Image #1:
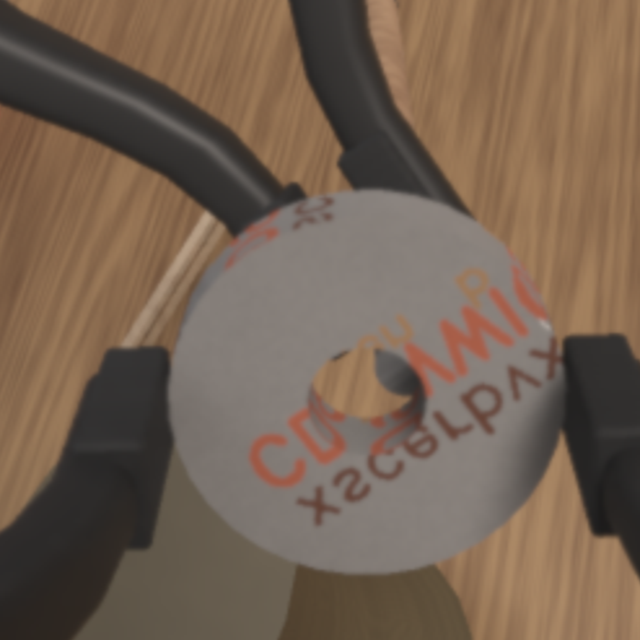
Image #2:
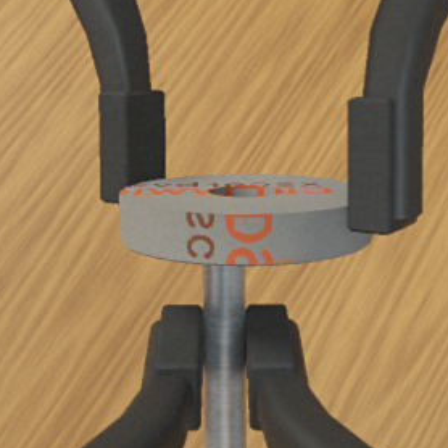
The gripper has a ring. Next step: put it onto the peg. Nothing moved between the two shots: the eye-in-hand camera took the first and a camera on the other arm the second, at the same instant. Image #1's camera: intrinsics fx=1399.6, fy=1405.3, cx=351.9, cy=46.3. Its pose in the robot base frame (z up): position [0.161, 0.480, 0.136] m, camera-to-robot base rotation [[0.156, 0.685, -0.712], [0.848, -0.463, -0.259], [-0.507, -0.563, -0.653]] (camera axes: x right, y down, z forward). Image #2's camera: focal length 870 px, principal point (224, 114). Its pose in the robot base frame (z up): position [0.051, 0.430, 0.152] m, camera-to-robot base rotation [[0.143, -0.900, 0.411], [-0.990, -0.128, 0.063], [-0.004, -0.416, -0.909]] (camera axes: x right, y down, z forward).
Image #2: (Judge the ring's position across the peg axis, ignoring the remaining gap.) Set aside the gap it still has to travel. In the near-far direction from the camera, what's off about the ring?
It's too near the camera.
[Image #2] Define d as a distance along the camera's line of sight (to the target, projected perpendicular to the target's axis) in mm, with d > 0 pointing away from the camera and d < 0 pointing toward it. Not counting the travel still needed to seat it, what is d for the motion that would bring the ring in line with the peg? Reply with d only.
2.3
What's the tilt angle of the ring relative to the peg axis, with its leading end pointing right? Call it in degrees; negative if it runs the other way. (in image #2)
0
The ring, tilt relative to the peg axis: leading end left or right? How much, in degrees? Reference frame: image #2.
0°
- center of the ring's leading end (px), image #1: (366, 366)
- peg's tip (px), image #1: (407, 366)
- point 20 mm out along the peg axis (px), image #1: (417, 485)
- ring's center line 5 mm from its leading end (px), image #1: (367, 393)
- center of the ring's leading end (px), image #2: (245, 236)
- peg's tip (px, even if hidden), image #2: (223, 234)
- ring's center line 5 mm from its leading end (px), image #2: (245, 202)
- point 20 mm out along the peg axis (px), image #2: (222, 98)
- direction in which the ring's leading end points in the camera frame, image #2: [0.01, 1.00, 0.07]
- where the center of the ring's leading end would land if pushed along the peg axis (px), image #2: (246, 237)
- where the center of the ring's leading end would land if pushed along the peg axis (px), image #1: (366, 365)
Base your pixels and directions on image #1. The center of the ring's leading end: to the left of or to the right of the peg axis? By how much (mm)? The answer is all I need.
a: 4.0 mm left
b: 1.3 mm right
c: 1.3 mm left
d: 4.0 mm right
a
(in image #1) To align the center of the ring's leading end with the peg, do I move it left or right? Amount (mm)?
right, 4.0 mm
